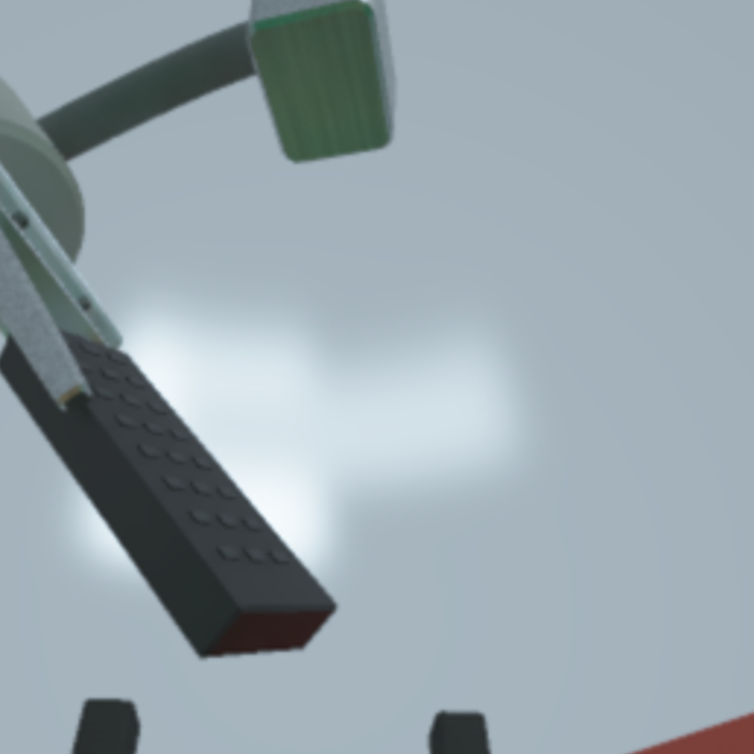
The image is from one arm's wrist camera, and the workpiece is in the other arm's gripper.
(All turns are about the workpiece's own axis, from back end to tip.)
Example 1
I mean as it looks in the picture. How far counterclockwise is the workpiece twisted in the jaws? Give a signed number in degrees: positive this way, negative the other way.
28
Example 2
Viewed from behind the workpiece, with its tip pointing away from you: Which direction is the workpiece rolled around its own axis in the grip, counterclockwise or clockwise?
clockwise
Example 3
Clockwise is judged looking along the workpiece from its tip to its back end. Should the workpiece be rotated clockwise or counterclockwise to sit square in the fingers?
clockwise
